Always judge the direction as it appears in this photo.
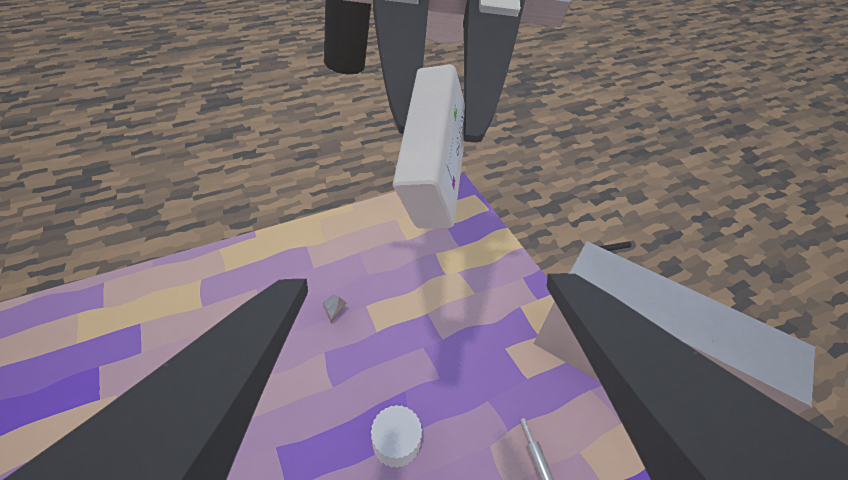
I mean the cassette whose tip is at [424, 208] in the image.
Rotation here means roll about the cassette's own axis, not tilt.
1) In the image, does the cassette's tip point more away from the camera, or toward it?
Toward
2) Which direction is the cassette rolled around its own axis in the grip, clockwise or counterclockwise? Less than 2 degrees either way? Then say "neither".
Counterclockwise
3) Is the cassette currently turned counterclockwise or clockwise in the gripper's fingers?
Counterclockwise
